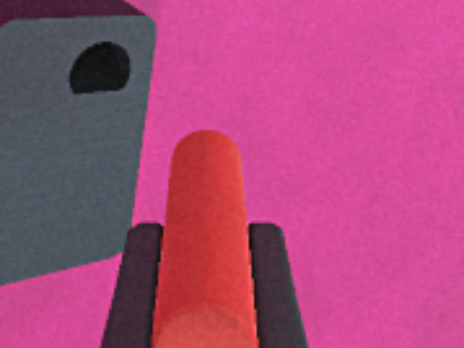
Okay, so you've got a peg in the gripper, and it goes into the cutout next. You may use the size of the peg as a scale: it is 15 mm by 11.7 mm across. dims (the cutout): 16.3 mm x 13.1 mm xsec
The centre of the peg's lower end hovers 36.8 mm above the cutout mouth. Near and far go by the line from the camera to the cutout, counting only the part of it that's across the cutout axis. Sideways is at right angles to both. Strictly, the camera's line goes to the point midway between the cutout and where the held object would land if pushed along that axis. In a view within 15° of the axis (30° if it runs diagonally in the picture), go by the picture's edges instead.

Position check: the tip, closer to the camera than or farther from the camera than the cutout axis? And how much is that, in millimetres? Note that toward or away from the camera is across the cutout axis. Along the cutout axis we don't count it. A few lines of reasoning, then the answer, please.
Tip at [206, 161], cutout at [100, 73]
Gap along the axis ≈ 36.8 mm
Pushed straight in, it lands at [130, 93]
Its miss has a component of 35.7 px farther from the camera
Scale that way ≈ 3.31 px/mm
Offset = 35.7 / 3.31 = 10.8 mm
=> 10.8 mm farther

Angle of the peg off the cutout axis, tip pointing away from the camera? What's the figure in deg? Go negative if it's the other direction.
24

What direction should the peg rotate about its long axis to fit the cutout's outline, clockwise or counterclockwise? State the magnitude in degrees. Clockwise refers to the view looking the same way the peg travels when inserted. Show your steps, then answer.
Across its tip, its midline runs from [173, 161] to [238, 161]
Matched to the cutout, that would run from [174, 157] to [238, 165]
So it's rolled about 8° counterclockwise
=> 8 deg clockwise

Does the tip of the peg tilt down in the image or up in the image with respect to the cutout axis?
up

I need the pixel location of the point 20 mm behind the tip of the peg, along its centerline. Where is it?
[205, 217]

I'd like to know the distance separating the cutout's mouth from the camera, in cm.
17.7 cm

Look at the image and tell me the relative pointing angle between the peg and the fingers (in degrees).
11

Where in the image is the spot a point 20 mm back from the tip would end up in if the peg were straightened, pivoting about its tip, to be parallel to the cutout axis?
[261, 210]
